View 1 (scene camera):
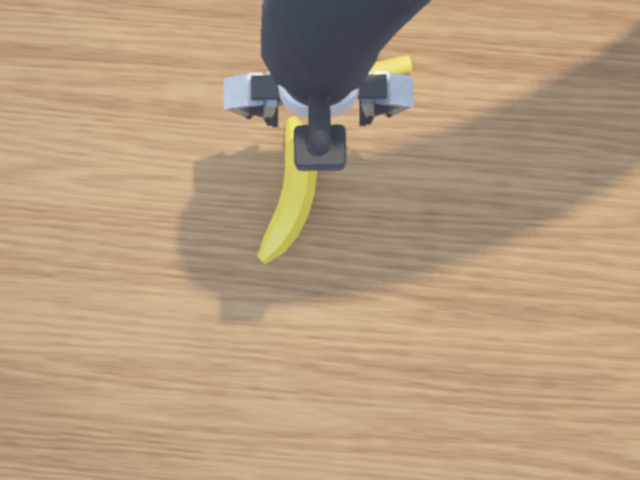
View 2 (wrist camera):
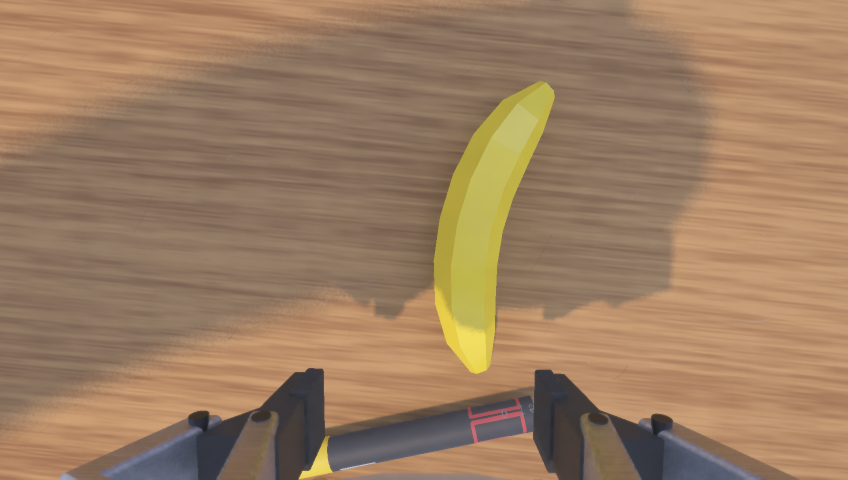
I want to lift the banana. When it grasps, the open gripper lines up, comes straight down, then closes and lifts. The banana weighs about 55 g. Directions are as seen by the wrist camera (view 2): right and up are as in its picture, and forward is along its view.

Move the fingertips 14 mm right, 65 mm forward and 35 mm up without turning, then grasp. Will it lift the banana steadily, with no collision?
Yes

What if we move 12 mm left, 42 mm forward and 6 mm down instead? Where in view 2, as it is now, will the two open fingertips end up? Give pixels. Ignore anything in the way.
[320, 379] and [479, 380]

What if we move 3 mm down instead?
[324, 411] and [533, 413]
